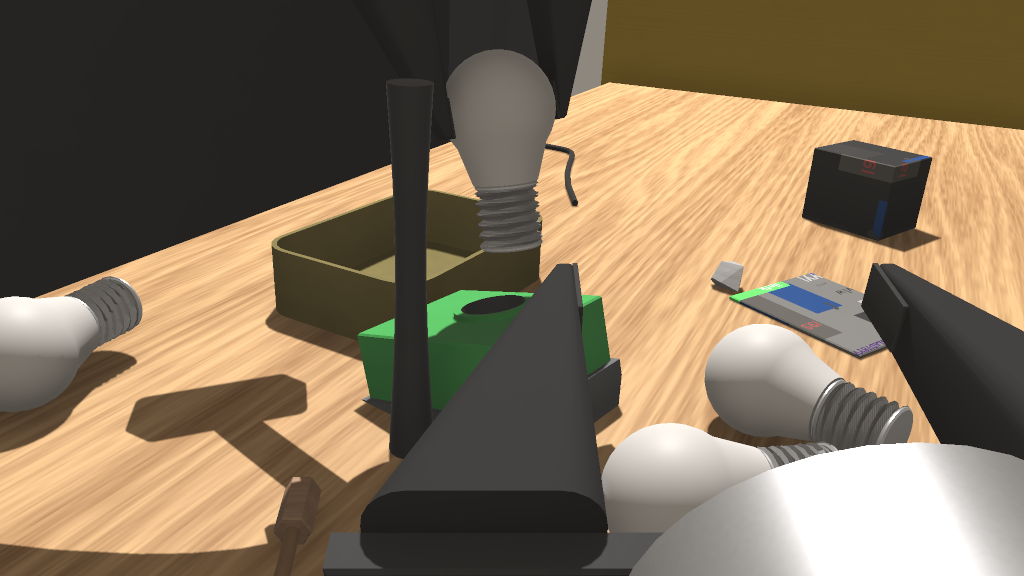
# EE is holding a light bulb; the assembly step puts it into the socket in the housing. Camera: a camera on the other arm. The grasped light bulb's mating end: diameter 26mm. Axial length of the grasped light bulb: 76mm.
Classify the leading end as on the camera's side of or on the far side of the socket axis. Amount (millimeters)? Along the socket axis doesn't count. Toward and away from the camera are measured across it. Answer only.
far side, 1 mm

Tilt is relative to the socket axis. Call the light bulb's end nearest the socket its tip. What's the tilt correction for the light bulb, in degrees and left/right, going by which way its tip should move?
4° right

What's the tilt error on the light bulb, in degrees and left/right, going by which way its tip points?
4° left

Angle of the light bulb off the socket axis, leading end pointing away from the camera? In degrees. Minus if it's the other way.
0

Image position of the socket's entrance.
(493, 304)

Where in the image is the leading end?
(511, 246)

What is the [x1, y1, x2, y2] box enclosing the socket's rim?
[461, 295, 525, 314]

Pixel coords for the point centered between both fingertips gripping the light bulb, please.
(503, 128)

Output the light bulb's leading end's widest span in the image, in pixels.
58 px

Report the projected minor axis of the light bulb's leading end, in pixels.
11 px

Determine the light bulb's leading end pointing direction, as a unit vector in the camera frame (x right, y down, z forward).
[0.10, 0.97, 0.23]

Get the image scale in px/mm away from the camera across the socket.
0.6

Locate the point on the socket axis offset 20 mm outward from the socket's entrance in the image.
(485, 256)

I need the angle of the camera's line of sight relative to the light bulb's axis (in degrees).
79°

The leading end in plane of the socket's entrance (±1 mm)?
no

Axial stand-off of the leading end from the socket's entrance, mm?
22 mm

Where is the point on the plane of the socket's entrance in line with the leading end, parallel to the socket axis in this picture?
(520, 299)

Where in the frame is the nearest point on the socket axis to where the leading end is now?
(484, 251)
